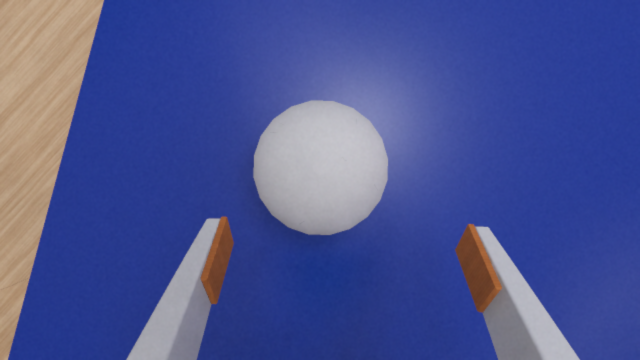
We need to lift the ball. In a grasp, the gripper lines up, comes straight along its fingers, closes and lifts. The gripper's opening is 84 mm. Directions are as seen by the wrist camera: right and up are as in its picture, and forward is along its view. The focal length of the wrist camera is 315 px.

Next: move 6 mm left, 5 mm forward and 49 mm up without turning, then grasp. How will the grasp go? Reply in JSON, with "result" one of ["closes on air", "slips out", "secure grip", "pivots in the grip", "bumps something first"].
{"result": "closes on air"}

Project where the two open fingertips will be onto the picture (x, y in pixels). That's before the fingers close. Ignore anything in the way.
(218, 99) and (438, 106)

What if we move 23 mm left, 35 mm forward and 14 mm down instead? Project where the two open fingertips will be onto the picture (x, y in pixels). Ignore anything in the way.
(204, 248) and (380, 253)

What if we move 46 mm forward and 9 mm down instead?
(256, 233) and (420, 238)

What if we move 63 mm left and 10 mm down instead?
(57, 257) and (287, 264)

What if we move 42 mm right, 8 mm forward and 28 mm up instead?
(345, 156) and (560, 162)
